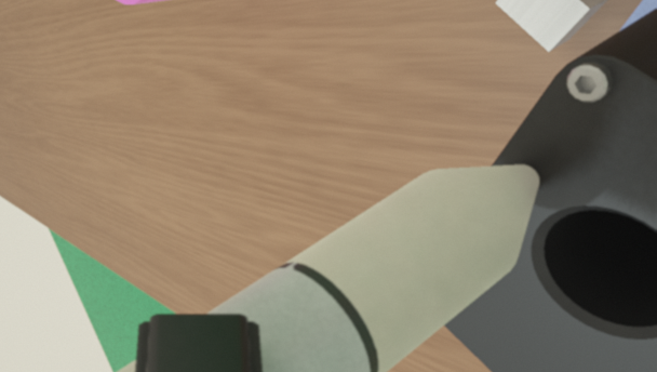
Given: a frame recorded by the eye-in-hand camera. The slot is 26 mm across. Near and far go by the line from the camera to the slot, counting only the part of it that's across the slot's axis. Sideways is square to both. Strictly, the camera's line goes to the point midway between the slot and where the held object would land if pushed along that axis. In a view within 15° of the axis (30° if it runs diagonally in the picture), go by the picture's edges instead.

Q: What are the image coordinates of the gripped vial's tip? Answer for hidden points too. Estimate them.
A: (524, 178)
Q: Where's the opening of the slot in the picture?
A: (605, 273)
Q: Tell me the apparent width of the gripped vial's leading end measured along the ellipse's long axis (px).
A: 31 px
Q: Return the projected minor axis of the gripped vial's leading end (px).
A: 24 px
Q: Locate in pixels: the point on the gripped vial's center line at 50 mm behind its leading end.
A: (352, 303)
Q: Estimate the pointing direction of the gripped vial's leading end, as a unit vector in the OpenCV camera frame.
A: [0.80, -0.45, 0.40]
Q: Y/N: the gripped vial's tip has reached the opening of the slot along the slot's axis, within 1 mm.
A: yes
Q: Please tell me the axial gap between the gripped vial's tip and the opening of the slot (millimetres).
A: 0 mm
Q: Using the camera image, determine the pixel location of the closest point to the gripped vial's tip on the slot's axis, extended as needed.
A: (604, 274)
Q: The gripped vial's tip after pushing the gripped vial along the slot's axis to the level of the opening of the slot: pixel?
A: (525, 177)
